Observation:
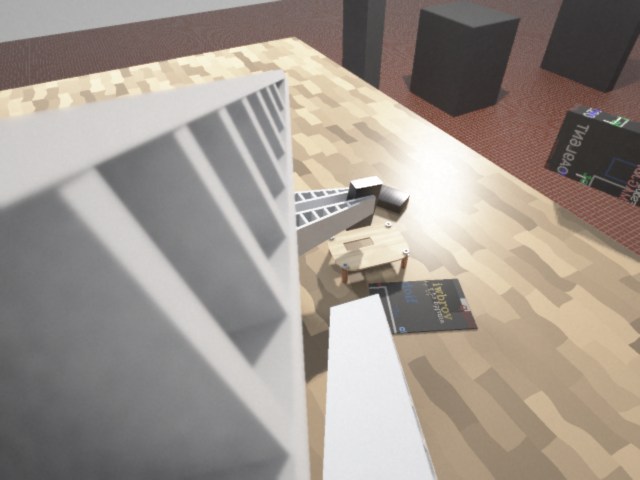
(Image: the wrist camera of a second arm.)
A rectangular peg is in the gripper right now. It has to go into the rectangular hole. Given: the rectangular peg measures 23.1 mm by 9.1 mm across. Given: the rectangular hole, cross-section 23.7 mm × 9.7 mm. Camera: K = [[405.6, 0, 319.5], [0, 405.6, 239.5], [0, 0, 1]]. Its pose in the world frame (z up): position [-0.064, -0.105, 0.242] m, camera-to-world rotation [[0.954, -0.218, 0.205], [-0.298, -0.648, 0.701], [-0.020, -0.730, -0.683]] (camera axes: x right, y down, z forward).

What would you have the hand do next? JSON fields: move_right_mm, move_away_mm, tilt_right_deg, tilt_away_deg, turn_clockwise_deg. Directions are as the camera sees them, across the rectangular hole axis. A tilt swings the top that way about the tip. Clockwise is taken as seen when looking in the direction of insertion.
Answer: {"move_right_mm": 2.9, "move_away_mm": -6.2, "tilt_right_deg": -8, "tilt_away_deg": -3, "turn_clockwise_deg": 10}

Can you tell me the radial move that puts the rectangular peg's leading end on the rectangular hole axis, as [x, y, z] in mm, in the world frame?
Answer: [0.2, -6.9, 0.0]

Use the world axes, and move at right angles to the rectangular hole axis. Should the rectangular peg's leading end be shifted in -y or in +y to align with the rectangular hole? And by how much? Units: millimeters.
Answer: -y, 7 mm
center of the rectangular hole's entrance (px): (358, 243)
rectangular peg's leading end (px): (356, 224)
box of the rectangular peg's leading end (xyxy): [340, 218, 371, 231]
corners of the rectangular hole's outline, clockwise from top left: (342, 243), (370, 236), (374, 244), (346, 251)
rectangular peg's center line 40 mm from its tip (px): (366, 182)
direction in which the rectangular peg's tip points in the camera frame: [-0.13, 0.75, 0.65]
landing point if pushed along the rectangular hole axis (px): (355, 238)
